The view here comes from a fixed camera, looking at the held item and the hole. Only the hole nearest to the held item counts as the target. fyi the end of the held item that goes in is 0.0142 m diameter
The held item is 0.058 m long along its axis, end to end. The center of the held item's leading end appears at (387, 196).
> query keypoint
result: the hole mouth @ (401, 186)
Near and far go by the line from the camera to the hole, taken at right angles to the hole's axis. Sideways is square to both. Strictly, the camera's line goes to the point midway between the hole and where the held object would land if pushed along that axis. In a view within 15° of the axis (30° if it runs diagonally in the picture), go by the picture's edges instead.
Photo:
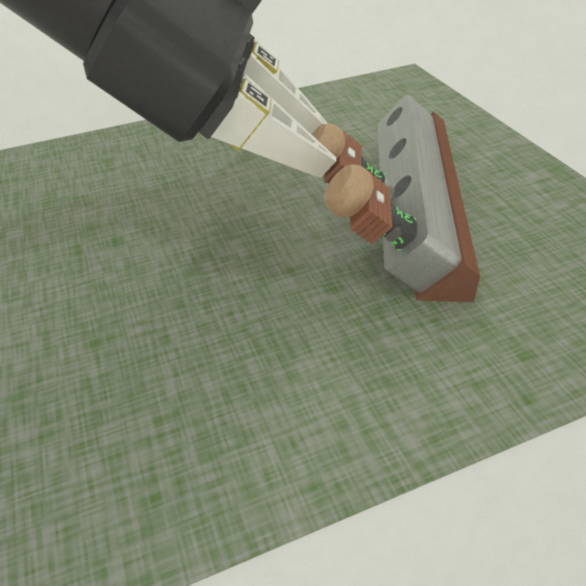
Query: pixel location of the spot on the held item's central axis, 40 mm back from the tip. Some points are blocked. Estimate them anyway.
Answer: (337, 157)

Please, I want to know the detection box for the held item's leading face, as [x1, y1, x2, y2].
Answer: [381, 189, 394, 204]

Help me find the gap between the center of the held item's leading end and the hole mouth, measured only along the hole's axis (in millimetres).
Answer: 1.3 mm

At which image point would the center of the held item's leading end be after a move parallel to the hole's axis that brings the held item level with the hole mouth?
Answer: (389, 197)

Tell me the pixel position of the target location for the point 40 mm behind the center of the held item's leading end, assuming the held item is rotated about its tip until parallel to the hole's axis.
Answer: (337, 157)

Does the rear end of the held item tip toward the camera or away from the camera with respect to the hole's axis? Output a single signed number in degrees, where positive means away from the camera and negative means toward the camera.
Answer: 0

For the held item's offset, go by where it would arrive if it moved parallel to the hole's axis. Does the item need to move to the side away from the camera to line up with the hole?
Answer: No

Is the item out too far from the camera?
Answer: Yes

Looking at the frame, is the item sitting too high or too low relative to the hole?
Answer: Too low

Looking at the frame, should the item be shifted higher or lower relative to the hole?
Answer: Higher
